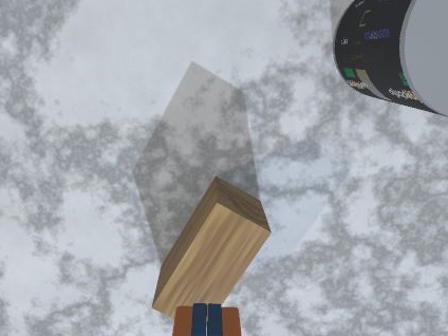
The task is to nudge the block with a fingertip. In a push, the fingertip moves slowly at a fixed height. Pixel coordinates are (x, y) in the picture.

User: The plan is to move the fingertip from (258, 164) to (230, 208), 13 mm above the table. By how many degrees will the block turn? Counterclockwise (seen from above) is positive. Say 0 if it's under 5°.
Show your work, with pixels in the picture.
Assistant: In the picture, it goes mostly down.
The center of mass is at (209, 251). Projected to the push's height, it's at (209, 241).
The push's line passes through the center of mass.
Pushing down, through the center of mass, slides it with almost no turn.
Answer: 0
